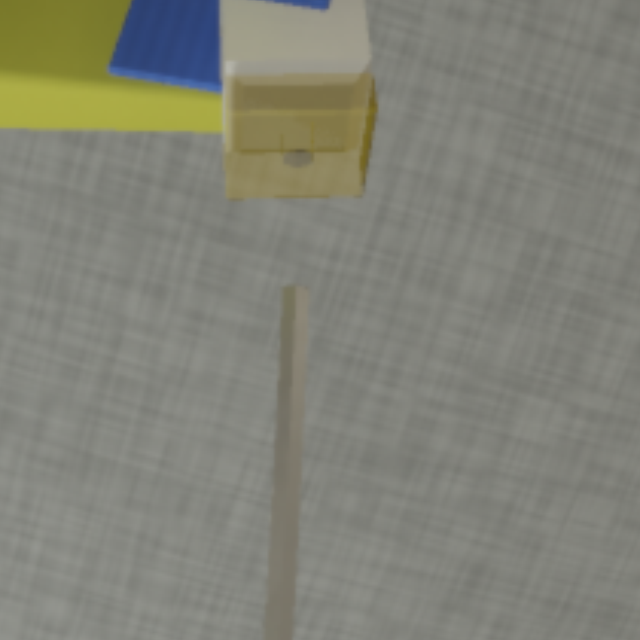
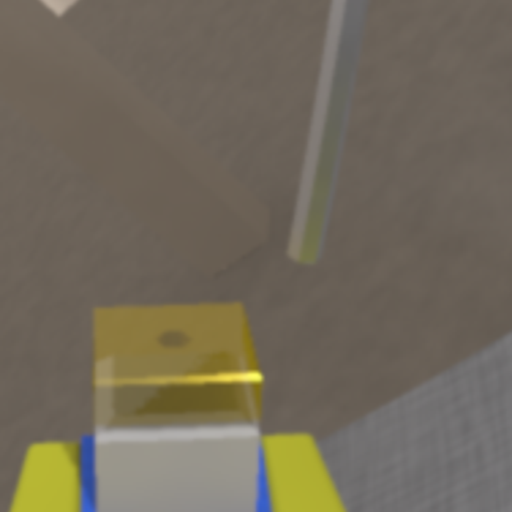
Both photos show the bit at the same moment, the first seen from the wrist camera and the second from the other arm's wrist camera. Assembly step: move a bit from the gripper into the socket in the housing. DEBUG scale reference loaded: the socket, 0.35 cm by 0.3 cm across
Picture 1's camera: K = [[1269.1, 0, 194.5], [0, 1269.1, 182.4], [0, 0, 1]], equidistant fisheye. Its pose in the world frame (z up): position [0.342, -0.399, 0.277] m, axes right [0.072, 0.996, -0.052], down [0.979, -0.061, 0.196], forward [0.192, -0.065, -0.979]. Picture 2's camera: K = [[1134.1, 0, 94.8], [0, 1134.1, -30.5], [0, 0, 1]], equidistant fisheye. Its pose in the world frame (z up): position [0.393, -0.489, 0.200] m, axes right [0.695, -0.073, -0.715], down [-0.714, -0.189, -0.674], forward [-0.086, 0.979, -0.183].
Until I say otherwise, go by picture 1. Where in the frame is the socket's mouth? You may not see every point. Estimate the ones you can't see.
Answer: (298, 158)

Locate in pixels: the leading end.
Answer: (295, 289)

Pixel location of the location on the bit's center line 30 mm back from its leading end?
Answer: (281, 575)

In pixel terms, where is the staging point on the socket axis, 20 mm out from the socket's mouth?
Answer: (311, 337)

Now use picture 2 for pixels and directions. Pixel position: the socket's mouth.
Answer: (173, 339)

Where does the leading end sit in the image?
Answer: (303, 256)

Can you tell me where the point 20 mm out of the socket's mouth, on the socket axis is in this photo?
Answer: (172, 139)

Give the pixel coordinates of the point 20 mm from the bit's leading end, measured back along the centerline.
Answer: (341, 52)

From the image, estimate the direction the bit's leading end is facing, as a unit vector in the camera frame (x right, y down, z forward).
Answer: [-0.10, 0.96, 0.27]

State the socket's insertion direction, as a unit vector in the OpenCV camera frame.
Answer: [0.03, 0.98, 0.19]

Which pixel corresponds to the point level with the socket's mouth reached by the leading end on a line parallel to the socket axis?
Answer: (300, 333)

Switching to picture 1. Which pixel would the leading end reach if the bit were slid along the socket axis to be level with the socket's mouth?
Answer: (291, 223)

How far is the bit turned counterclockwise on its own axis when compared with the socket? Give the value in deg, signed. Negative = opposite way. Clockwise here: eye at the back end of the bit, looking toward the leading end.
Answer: 0

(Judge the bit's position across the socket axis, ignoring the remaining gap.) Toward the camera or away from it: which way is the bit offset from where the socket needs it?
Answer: Away

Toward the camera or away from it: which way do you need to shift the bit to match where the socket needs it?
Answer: Toward

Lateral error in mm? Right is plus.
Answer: -1 mm

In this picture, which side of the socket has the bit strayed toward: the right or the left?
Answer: It has strayed toward the left.

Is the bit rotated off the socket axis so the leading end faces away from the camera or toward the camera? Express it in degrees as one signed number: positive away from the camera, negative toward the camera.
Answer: -6

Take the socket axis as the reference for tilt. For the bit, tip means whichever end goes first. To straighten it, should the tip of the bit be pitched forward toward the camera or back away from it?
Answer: The tip should be pitched back away from the camera.

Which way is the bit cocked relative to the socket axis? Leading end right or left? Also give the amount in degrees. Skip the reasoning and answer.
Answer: right, 6 degrees

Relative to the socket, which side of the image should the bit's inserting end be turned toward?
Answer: Left
